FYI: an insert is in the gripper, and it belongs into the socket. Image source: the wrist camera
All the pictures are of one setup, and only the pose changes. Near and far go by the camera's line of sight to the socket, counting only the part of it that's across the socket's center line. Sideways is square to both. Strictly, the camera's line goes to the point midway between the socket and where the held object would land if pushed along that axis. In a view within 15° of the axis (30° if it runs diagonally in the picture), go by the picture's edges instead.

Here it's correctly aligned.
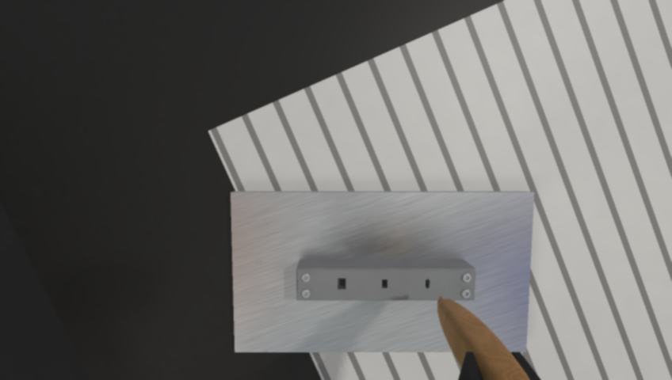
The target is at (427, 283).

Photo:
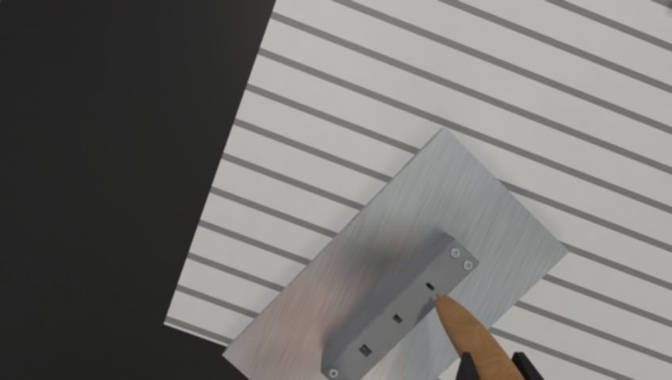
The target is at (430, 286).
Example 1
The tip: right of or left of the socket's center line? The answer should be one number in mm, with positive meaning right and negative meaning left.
1.7
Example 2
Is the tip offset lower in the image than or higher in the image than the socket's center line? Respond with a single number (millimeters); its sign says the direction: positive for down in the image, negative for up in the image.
1.9
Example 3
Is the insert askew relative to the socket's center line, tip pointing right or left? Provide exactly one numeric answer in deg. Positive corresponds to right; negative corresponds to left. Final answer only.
-1
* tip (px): (438, 297)

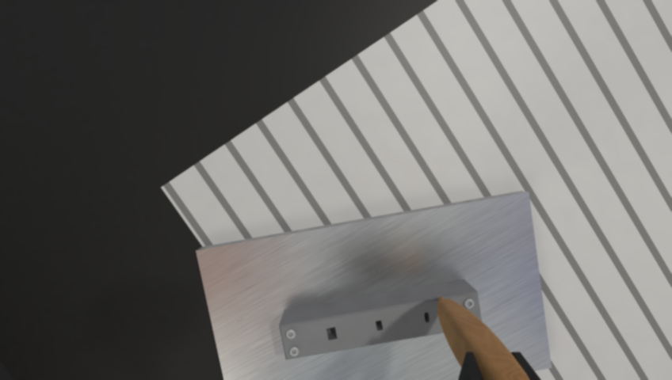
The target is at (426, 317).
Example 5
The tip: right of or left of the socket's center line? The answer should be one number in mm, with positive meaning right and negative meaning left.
6.1
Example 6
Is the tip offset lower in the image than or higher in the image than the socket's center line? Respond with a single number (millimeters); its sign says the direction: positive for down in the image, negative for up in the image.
-9.2
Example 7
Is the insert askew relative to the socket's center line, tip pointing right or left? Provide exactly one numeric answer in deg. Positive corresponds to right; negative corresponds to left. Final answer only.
0
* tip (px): (440, 300)

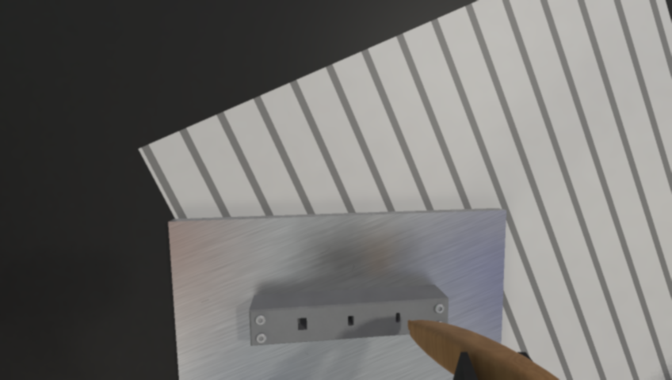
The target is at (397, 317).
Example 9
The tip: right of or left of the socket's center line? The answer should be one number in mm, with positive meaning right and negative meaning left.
2.9
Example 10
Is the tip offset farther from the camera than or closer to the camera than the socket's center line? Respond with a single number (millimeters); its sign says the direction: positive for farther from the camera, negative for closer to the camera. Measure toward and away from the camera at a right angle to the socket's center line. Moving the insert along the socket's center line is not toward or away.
1.8
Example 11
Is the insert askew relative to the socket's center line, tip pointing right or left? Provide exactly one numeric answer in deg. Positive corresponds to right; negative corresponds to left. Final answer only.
-16
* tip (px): (409, 325)

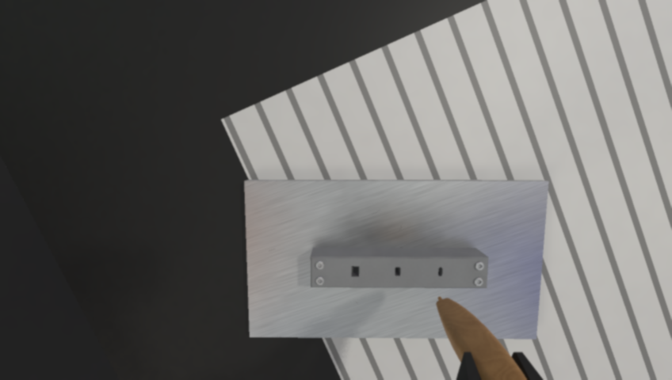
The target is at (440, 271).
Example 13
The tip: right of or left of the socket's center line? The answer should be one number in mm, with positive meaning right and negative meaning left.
-7.4
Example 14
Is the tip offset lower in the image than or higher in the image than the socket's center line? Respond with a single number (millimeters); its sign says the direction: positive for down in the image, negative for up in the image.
5.1
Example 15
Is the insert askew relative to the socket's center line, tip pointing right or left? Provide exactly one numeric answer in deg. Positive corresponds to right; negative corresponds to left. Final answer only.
-1
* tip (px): (440, 300)

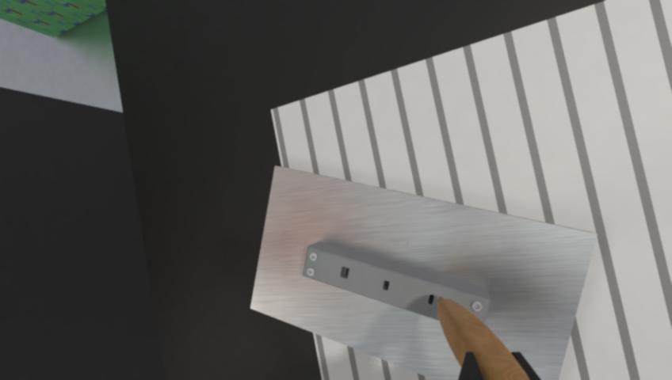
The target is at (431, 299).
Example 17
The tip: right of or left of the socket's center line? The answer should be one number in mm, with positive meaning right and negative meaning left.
4.5
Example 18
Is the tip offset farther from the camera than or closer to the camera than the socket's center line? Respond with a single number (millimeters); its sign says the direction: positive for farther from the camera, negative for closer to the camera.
-3.2
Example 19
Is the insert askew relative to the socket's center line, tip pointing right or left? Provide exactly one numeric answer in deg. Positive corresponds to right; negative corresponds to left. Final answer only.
-20
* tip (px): (440, 300)

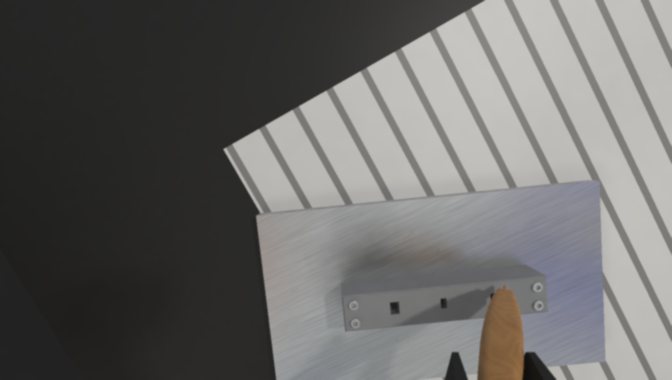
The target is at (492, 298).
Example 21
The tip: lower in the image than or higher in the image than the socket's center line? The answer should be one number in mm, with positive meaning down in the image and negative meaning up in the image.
-7.0
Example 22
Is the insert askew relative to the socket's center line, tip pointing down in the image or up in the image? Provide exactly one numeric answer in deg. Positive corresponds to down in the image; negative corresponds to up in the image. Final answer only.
-25
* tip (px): (505, 289)
